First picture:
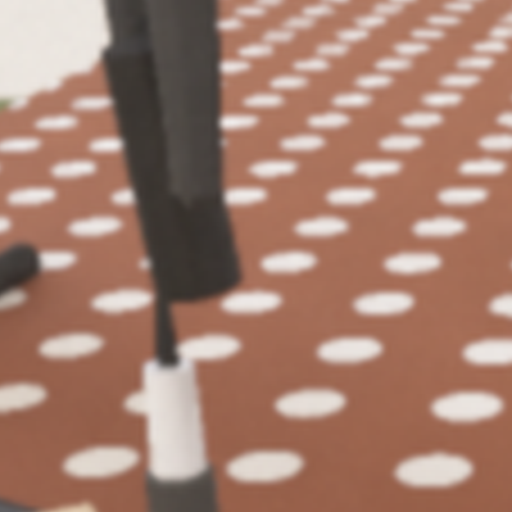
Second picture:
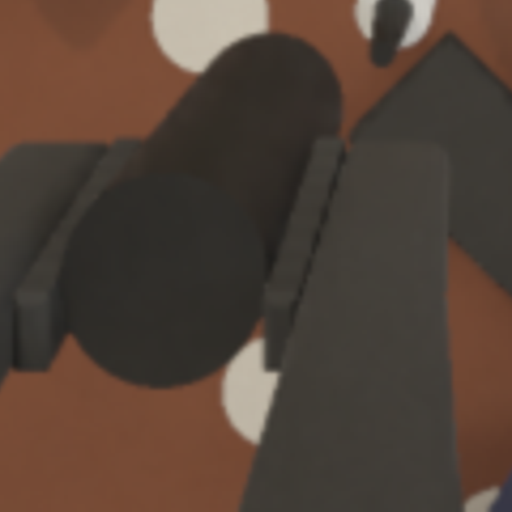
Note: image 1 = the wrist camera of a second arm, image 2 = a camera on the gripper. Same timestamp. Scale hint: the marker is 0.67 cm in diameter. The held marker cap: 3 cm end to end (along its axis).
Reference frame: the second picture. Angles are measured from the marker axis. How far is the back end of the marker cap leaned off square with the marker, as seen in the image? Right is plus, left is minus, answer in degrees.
-2°
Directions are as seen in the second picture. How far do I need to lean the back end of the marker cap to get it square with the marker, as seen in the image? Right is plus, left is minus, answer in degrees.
2°
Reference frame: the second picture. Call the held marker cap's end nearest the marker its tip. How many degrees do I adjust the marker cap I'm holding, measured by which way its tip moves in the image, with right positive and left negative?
-2°
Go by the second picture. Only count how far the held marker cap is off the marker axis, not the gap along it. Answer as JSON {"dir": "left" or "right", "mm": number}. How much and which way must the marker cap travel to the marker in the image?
{"dir": "right", "mm": 6.5}
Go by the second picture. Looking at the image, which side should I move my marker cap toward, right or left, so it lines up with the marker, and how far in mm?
Right, 6.5 mm
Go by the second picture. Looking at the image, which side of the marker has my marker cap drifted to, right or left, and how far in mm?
Left, 6.5 mm
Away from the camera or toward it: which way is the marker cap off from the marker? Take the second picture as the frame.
away
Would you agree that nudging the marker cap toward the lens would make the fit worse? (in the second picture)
No
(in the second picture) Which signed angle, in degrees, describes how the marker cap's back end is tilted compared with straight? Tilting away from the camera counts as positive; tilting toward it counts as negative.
-6°
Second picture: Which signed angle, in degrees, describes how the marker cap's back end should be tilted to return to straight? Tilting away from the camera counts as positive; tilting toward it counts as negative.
+6°
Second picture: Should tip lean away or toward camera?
toward
